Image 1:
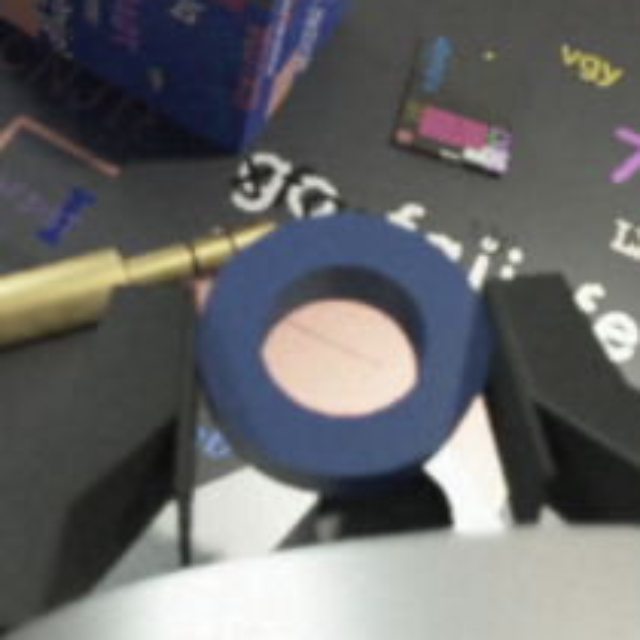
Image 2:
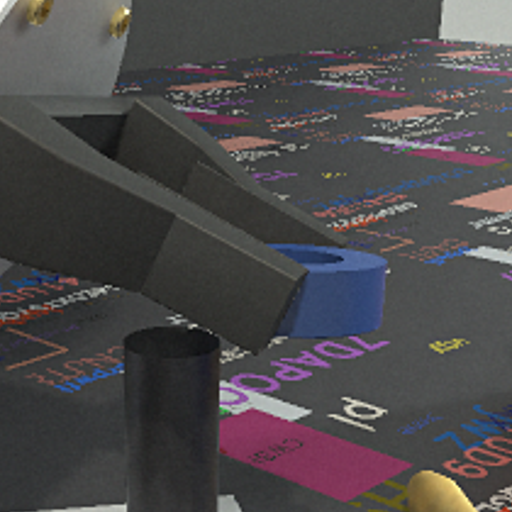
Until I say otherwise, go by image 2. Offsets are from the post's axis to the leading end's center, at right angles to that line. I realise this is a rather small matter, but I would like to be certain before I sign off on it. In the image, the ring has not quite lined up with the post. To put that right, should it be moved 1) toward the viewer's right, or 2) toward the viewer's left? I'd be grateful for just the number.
2
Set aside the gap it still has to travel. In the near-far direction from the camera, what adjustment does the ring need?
Move it nearer the camera.
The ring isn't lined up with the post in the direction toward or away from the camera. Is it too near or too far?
Too far
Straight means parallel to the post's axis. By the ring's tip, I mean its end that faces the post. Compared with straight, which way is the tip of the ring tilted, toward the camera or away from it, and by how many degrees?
Toward the camera, 7°
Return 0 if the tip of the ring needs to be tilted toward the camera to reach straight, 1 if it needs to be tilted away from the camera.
1
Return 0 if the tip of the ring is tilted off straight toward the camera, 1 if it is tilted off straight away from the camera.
0
